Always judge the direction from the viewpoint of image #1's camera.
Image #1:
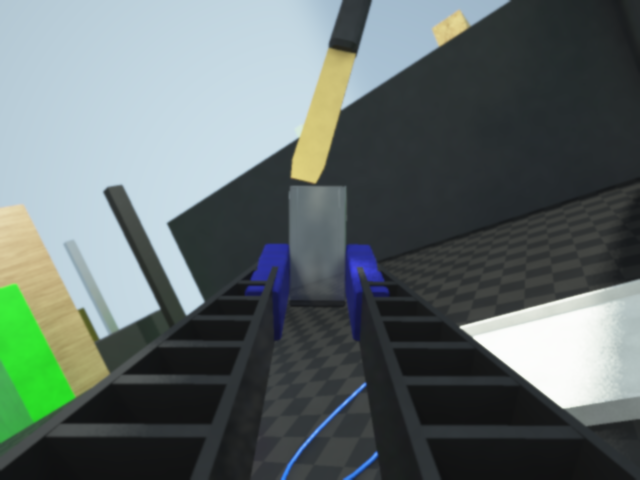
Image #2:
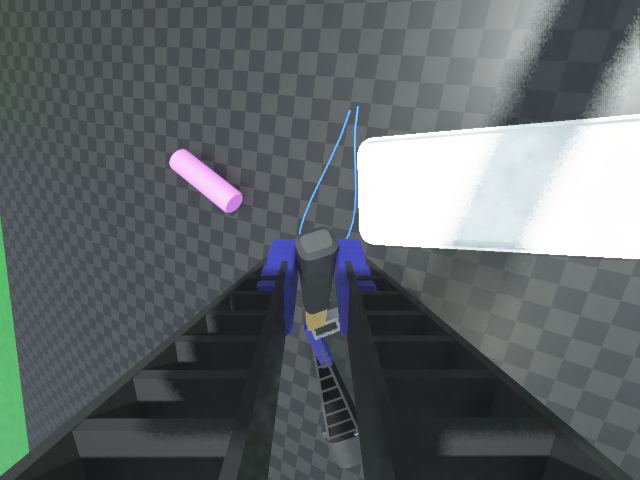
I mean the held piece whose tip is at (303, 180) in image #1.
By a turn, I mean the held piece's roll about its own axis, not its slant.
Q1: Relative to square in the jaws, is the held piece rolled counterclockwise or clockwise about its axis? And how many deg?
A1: clockwise, 19 degrees

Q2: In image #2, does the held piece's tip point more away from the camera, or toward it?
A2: away

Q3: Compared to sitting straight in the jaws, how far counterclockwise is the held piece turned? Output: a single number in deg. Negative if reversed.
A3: -19
